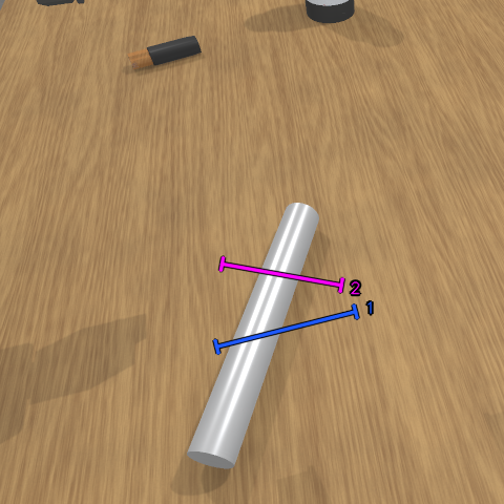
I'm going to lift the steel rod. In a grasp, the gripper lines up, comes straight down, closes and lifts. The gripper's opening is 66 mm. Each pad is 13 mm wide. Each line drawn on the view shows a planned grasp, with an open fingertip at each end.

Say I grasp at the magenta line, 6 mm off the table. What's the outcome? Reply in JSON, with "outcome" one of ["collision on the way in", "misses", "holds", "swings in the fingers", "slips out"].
{"outcome": "holds"}
